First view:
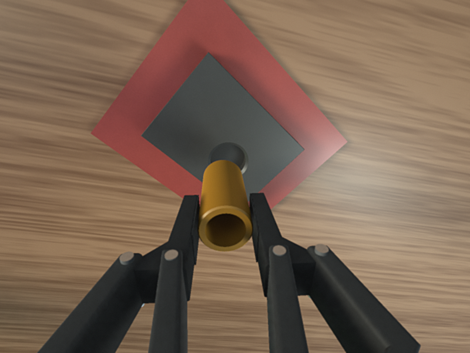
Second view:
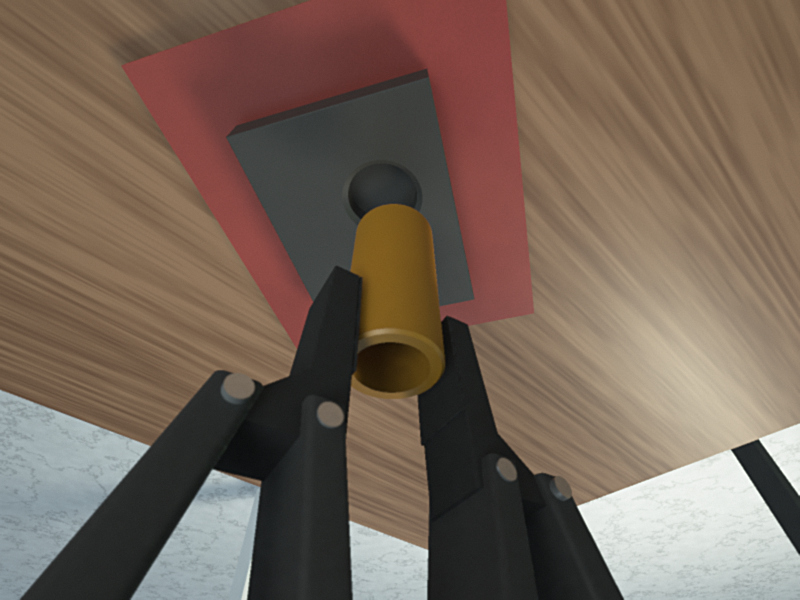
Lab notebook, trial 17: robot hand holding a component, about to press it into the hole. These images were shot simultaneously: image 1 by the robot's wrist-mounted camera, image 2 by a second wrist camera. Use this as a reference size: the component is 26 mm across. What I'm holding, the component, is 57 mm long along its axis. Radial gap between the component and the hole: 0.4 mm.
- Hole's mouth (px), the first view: [228, 161]
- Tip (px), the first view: [222, 178]
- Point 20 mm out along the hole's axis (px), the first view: [229, 173]
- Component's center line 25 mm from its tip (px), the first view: [223, 196]
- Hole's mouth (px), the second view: [382, 199]
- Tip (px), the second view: [394, 238]
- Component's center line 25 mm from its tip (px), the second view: [393, 285]
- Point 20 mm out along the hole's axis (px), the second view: [380, 225]
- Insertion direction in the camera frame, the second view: [0.00, -0.65, 0.76]
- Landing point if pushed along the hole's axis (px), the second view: [394, 203]
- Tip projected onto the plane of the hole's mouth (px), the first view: [221, 163]

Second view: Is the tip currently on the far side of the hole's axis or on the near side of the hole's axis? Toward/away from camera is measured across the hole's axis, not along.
Far side

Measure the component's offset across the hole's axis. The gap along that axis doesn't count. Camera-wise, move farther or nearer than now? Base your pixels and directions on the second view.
Nearer

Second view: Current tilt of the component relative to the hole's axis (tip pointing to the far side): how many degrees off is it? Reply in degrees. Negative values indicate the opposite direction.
-1

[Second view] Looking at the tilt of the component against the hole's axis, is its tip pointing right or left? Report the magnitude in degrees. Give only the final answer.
0°

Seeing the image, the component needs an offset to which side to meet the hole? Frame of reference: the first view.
The right

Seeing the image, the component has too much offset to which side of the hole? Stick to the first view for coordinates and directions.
The left
